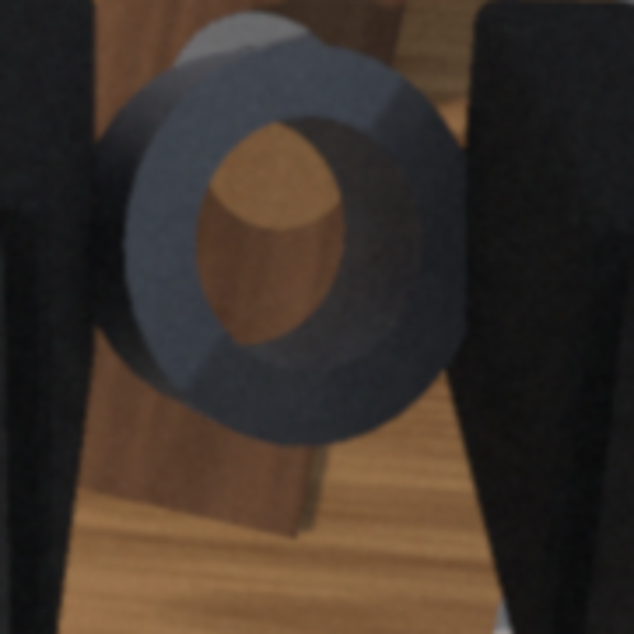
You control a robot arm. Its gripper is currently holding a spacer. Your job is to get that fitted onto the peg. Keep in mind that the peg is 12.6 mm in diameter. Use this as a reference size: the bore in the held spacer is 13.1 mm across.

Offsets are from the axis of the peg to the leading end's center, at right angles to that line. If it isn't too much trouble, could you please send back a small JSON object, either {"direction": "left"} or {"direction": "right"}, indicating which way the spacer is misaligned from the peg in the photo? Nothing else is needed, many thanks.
{"direction": "left"}
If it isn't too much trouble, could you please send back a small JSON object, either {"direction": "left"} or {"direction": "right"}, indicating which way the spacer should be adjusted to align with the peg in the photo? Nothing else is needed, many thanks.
{"direction": "right"}
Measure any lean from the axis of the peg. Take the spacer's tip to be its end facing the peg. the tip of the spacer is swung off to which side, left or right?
left
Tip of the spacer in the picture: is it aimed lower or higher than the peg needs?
lower
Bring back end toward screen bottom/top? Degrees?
Toward screen bottom, 5°
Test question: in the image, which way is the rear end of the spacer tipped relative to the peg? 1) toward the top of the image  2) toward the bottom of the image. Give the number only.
1
